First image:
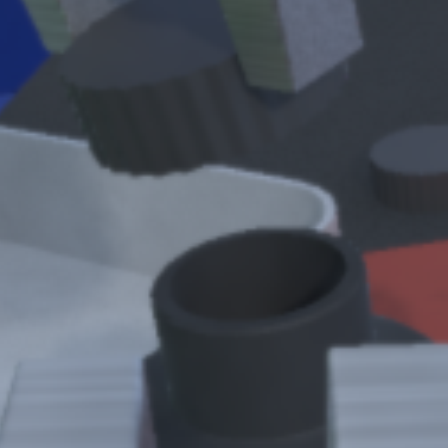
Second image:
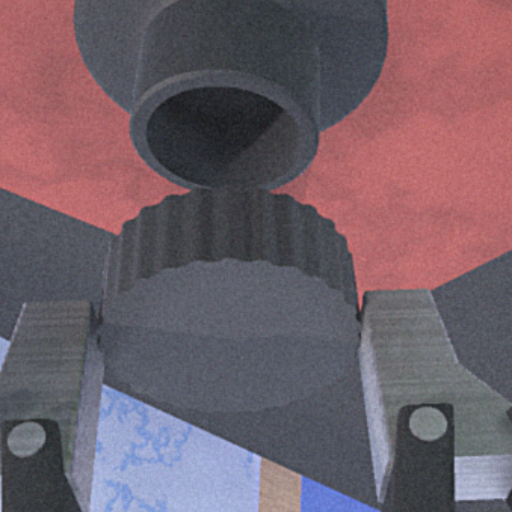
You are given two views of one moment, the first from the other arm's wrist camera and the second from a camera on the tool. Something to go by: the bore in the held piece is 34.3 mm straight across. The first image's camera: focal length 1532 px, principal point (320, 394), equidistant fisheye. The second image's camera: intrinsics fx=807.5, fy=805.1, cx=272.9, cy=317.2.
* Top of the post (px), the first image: (257, 275)
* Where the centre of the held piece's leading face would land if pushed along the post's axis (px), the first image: (244, 271)
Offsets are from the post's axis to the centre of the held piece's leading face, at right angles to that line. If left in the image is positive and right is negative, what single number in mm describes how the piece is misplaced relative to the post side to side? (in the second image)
-2.6 mm
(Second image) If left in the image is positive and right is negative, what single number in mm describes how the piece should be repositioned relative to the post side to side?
+2.6 mm
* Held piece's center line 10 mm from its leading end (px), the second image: (230, 326)
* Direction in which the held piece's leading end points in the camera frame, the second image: [-0.04, -0.80, 0.60]
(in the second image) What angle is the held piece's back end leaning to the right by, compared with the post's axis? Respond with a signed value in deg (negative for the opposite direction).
4
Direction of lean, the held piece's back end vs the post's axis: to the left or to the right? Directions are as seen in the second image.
Right
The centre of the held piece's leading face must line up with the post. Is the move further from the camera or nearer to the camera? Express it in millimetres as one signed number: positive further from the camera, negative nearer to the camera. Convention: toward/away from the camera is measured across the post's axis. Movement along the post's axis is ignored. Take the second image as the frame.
0.5
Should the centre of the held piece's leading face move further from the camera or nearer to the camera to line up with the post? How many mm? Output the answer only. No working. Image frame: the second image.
0.5 mm further
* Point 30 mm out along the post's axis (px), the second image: (212, 291)
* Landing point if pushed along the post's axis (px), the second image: (239, 141)
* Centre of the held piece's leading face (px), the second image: (229, 275)
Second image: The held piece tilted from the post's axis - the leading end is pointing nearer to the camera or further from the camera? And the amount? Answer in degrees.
10° further
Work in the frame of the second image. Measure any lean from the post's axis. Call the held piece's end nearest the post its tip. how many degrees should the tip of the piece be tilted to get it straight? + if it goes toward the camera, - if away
+10°
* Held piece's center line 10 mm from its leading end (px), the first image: (195, 43)
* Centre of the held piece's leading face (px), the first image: (218, 104)
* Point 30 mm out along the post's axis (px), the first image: (228, 88)
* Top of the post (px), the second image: (224, 142)
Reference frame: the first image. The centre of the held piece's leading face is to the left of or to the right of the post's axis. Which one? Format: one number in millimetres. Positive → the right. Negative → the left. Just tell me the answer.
-1.8
